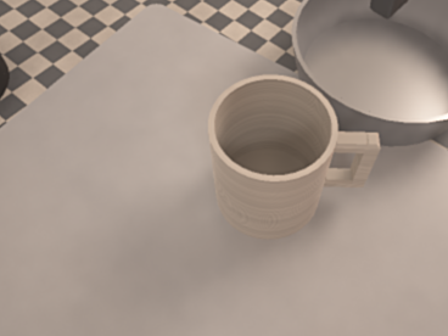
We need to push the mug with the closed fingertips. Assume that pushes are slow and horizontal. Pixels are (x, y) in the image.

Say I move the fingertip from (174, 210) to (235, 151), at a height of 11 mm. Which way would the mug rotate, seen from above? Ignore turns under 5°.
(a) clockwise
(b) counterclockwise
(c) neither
a
